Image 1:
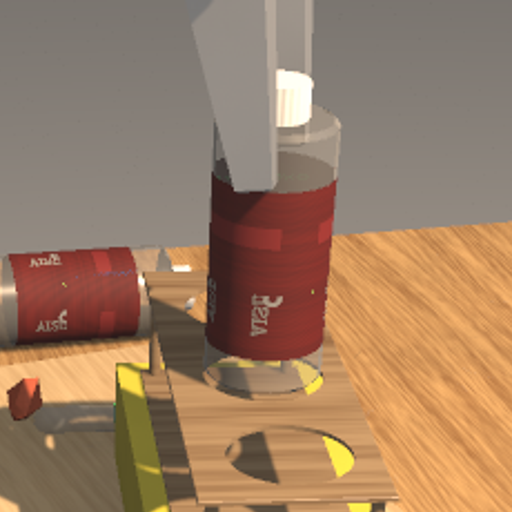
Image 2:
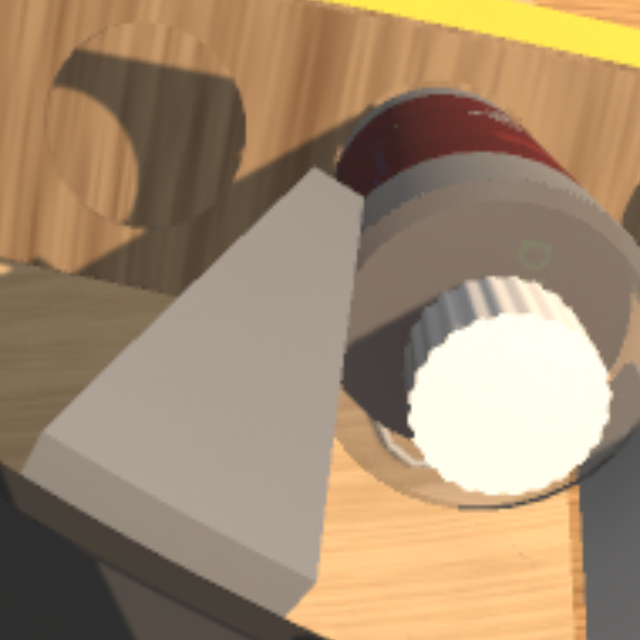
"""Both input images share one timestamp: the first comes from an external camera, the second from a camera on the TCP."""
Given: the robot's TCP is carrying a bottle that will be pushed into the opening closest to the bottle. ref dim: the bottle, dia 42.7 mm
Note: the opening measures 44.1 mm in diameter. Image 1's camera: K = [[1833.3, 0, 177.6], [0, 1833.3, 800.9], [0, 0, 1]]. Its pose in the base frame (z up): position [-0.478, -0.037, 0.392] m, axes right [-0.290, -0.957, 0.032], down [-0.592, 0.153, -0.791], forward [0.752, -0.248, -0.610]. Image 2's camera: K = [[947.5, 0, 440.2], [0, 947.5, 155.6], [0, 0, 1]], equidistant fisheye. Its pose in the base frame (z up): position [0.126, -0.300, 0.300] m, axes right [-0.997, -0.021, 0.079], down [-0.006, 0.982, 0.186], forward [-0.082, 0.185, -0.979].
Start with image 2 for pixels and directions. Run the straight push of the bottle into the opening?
Yes. It's lined up and straight, so guide it straight in.
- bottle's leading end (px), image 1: [261, 372]
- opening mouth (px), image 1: [263, 375]
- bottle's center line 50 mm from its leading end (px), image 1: [270, 238]
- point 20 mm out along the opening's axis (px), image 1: [266, 323]
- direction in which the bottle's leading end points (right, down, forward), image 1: [-0.03, 0.79, 0.61]
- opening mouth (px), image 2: [437, 184]
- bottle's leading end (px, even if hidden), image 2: [436, 188]
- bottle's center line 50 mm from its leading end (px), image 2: [459, 258]
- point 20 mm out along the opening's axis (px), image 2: [445, 207]
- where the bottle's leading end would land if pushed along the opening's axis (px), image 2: [435, 187]
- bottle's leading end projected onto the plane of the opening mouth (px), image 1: [261, 374]

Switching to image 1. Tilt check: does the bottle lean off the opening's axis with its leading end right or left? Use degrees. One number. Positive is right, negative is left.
0
